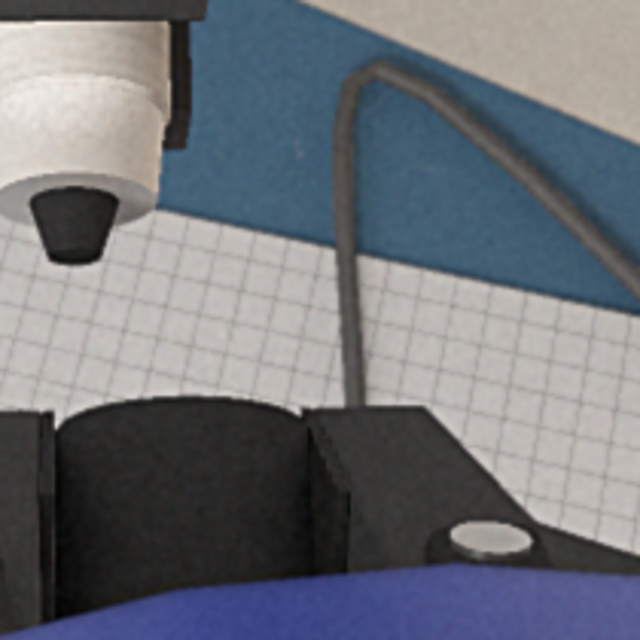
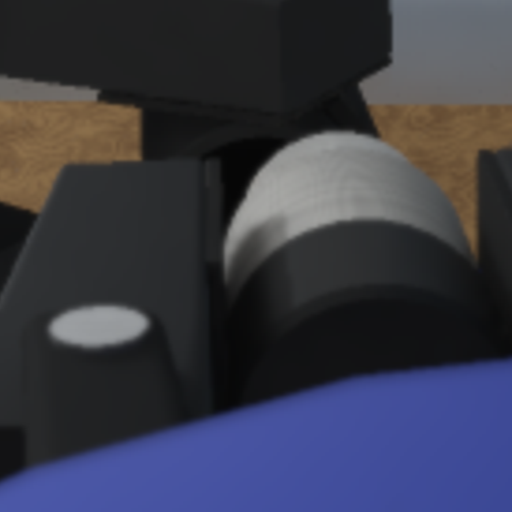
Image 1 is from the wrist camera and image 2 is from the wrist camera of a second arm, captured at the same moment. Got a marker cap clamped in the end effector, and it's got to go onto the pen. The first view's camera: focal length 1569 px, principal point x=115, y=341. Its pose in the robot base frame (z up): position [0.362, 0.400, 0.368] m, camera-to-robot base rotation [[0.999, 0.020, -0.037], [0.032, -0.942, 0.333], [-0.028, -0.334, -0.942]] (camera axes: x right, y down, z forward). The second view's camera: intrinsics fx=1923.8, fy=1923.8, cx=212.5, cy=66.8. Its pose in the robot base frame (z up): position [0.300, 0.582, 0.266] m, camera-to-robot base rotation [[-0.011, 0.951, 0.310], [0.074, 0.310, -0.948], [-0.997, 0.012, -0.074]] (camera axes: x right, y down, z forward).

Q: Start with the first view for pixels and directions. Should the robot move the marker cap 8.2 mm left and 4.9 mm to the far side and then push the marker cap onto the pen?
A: No. Tilt the marker cap's back end 2° to the far side, pivoting on its leading end. Then make that move, and guide it straight on.
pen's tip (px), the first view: x=74, y=257
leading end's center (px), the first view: x=180, y=428
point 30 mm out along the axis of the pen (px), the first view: x=78, y=621
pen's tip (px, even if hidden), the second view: x=333, y=201
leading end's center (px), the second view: x=260, y=232
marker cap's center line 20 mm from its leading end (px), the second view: x=245, y=157
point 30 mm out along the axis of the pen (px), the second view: x=310, y=89
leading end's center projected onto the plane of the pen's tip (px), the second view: x=266, y=305
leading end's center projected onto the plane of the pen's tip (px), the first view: x=175, y=235
